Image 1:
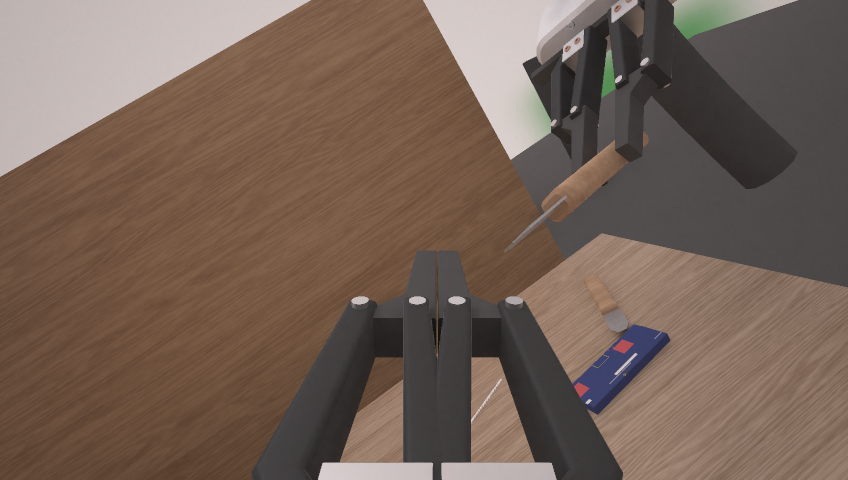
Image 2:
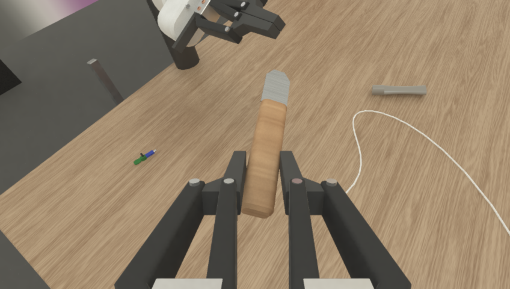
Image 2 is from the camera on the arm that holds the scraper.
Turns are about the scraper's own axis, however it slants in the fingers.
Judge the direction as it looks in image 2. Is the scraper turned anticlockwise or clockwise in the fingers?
clockwise
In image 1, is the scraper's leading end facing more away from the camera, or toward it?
toward
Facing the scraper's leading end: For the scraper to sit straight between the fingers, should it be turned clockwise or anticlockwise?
clockwise
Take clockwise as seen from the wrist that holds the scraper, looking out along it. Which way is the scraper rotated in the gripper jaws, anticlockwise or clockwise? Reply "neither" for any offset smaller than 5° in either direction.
clockwise
